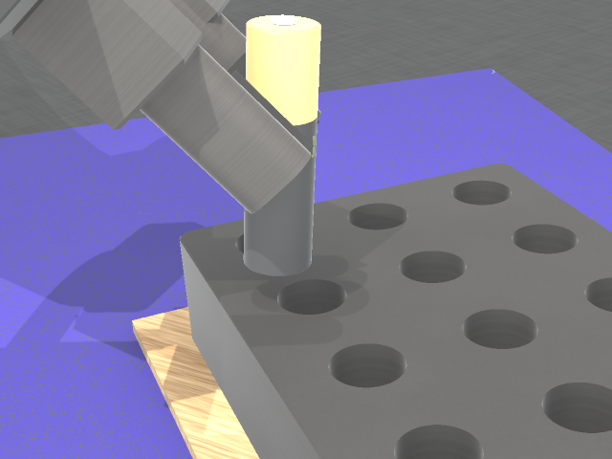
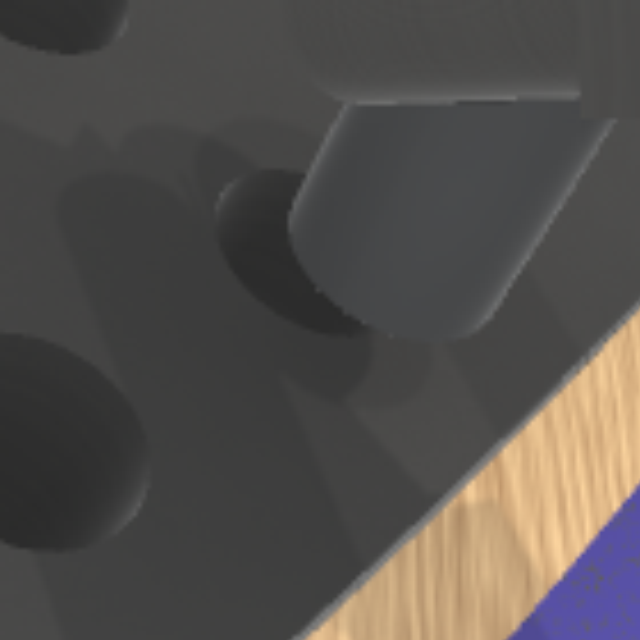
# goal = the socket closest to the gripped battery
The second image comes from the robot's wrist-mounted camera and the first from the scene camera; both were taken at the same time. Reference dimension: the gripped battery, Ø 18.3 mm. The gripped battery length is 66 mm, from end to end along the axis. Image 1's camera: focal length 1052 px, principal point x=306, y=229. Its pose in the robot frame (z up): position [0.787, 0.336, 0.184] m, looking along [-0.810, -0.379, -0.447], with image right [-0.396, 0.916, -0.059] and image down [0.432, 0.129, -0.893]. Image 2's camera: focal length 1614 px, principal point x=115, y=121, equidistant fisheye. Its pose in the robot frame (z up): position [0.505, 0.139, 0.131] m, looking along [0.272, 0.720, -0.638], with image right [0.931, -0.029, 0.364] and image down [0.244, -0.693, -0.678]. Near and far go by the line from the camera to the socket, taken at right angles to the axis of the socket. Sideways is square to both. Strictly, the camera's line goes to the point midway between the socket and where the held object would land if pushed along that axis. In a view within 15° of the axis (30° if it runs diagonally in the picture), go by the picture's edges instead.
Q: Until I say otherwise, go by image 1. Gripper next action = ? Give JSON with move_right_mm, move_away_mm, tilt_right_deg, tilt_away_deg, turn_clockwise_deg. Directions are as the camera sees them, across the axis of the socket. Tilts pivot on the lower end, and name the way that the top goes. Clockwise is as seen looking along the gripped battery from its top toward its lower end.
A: {"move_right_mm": 8.6, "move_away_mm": -2.9, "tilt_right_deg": -5, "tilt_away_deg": -2, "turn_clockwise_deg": 0}
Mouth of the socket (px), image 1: x=311, y=296
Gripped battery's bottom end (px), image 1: x=277, y=261
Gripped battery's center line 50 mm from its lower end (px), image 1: x=282, y=82
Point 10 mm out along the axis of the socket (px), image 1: x=309, y=264
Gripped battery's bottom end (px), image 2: x=392, y=259
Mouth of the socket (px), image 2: x=312, y=250
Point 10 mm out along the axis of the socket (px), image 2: x=365, y=175
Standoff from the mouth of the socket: 10 mm
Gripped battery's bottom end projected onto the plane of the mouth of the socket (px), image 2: x=336, y=332
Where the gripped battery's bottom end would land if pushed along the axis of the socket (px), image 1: x=280, y=293
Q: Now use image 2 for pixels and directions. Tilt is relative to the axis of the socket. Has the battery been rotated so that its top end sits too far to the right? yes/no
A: no
